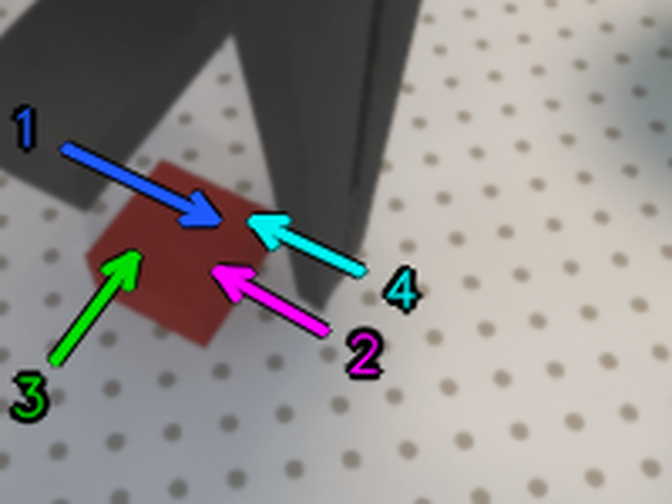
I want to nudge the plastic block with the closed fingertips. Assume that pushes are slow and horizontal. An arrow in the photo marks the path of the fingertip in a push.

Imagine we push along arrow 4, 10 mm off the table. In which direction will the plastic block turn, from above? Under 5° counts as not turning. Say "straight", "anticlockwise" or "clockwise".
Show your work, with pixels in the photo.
The push goes from [360, 271] to [254, 221].
In the photo, it goes mostly left.
The center of mass is at [182, 251]. Projected to the push's height, it's at [181, 246].
The push's line passes above the center of mass.
Pushing left, above the center of mass, turns it counterclockwise.
Answer: anticlockwise
